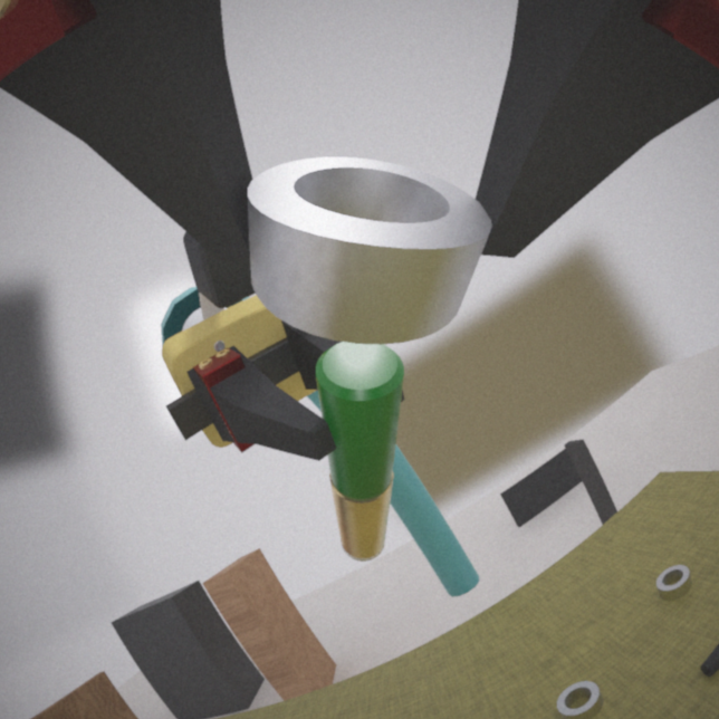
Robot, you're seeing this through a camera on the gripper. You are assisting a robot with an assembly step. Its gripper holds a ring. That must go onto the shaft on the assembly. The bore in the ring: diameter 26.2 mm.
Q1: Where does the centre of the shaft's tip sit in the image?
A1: (359, 362)
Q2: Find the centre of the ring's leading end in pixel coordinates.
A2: (358, 272)
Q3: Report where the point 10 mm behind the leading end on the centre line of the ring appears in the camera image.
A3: (366, 226)
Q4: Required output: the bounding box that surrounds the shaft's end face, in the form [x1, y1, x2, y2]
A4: [322, 338, 397, 389]
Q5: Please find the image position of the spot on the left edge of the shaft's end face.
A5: (322, 362)
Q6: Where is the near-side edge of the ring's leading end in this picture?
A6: (357, 345)
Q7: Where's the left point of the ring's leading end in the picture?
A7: (254, 264)
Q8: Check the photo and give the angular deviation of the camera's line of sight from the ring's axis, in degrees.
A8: 58
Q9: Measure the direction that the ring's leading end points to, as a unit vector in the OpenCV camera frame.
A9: [-0.17, 0.59, 0.79]
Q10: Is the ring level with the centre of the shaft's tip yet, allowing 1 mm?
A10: no
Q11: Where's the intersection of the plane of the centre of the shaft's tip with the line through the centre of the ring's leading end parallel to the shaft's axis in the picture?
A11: (359, 388)
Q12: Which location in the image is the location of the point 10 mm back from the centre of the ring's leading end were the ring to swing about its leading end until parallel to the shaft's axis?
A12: (359, 224)
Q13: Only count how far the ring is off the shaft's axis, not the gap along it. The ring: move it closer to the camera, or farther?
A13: Farther
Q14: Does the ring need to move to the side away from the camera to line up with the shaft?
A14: Yes
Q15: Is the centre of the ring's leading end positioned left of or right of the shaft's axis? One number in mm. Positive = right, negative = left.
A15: -0.2
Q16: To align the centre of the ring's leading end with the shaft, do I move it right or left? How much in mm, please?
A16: 0.2 mm right
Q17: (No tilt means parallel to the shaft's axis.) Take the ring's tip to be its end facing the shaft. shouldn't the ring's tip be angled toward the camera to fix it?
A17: yes
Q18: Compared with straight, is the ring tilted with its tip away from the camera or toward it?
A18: It's tilted with its tip away from the camera.
